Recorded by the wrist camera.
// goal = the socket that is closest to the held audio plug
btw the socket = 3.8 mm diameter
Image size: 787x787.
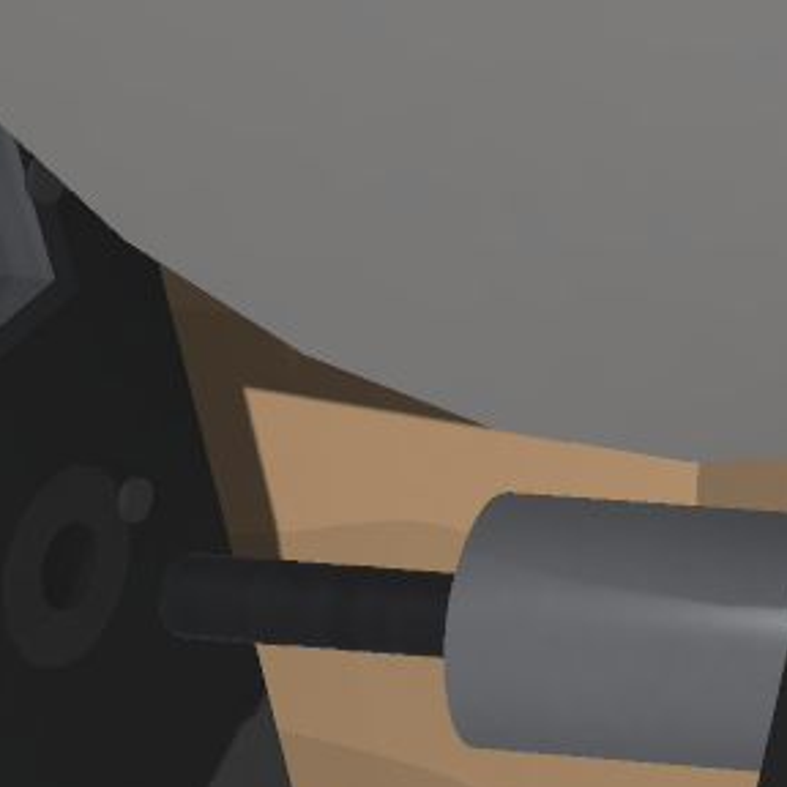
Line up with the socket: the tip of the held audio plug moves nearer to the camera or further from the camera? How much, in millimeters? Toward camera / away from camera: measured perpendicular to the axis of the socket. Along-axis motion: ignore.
0 mm
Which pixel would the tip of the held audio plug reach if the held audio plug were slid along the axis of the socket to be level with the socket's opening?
[71, 582]
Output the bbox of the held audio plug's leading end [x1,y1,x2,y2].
[157, 564, 188, 623]
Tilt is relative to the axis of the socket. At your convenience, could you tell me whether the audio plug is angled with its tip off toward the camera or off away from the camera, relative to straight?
Toward
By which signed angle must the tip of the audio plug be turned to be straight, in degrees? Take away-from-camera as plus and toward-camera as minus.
+2°
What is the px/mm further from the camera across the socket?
14.1
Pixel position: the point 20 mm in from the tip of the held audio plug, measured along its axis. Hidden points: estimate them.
[635, 629]
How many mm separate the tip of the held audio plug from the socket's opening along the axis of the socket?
5 mm
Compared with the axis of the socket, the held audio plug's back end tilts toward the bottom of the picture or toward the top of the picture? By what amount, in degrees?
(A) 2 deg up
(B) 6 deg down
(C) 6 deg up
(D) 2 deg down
A
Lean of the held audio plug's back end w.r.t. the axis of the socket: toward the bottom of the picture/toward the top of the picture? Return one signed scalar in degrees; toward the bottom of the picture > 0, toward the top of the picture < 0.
-2
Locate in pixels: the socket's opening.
[69, 565]
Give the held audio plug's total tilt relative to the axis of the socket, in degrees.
3 deg
